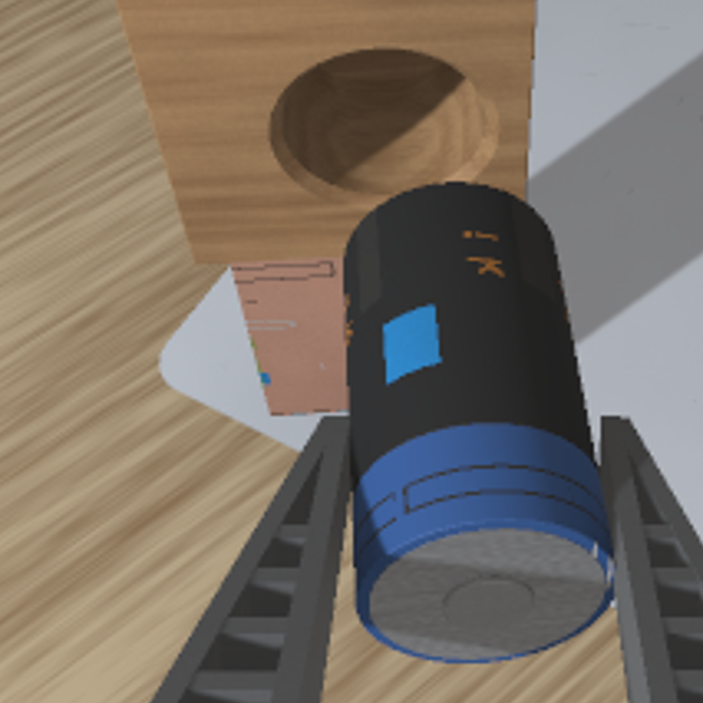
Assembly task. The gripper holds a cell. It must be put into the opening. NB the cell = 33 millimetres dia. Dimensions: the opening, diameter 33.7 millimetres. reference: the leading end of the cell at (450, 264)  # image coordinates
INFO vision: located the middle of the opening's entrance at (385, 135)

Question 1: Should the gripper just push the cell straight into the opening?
Not yet. Tilt the cell's tail end 9.1° away from the camera, pivoting on its tip. Shift the cell 9 mm left and 1 mm towards the camera. Then push it straight in.
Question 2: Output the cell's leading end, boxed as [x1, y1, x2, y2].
[343, 180, 555, 337]
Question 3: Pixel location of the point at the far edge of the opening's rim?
(392, 202)
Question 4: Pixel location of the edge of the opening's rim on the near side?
(377, 58)
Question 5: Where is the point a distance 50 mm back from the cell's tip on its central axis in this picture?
(480, 527)
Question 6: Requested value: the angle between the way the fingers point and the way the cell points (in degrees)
19.5°
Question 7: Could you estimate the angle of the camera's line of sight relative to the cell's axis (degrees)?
43.2°
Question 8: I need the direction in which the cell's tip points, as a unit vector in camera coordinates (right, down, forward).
[-0.12, -0.77, 0.63]
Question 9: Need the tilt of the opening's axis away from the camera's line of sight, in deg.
46.6°
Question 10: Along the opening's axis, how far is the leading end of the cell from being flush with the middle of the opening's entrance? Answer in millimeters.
27 mm
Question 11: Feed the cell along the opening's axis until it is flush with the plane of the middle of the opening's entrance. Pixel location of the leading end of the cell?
(438, 134)
